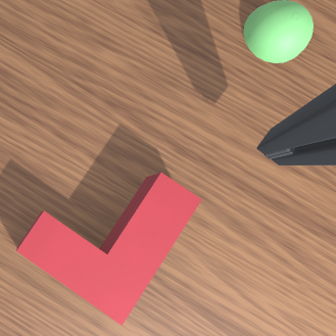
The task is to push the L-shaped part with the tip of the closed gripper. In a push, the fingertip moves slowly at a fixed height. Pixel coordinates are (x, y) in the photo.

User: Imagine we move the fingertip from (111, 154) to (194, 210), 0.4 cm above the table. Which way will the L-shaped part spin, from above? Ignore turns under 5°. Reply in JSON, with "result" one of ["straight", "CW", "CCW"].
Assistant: {"result": "CW"}
